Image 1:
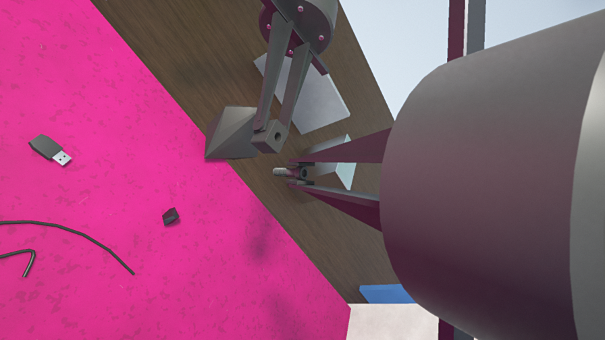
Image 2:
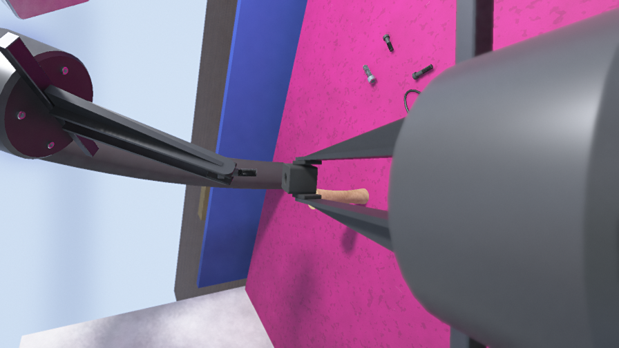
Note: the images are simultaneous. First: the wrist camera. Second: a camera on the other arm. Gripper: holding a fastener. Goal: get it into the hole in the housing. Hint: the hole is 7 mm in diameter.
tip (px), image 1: (275, 171)
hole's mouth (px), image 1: (278, 137)
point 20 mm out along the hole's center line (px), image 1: (297, 136)
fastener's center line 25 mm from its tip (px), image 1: (302, 173)
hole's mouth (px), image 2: (285, 179)
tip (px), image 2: (256, 172)
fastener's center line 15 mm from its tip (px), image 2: (234, 172)
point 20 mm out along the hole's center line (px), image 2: (253, 178)
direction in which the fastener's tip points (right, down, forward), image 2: [0.96, 0.03, 0.29]
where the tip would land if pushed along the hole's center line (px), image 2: (276, 173)
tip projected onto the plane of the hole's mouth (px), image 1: (262, 170)
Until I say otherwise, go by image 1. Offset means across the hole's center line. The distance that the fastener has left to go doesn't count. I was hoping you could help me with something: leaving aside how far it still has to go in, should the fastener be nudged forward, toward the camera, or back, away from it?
back
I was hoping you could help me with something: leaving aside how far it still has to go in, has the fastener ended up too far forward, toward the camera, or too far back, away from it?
forward
